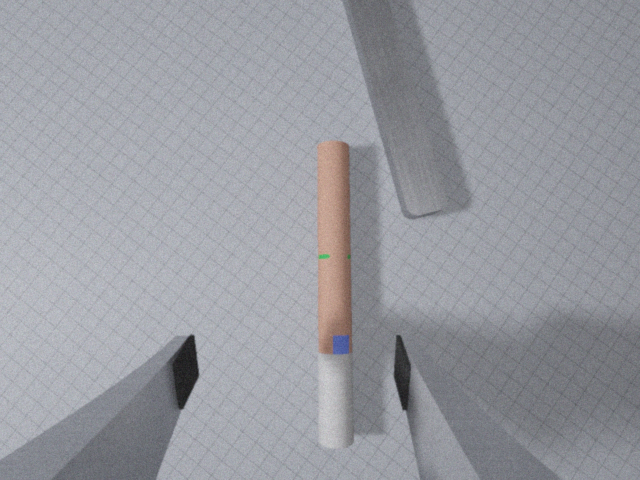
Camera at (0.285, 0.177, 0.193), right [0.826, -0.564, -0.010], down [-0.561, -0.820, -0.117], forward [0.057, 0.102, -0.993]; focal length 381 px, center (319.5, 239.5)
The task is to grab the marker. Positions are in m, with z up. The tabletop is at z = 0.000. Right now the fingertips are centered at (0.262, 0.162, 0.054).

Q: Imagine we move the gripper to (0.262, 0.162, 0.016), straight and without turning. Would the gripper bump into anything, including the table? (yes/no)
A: no

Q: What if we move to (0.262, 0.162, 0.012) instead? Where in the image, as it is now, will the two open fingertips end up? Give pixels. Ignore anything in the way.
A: (227, 339) and (378, 339)

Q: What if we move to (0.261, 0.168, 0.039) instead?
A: (198, 339) and (376, 339)

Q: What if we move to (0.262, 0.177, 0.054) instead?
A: (175, 320) and (370, 320)

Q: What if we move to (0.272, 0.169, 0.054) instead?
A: (209, 324) and (404, 325)

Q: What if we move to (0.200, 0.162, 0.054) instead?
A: (46, 458) and (247, 460)

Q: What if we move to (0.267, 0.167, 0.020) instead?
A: (226, 325) and (383, 325)

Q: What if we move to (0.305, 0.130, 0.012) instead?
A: (342, 344) and (495, 344)
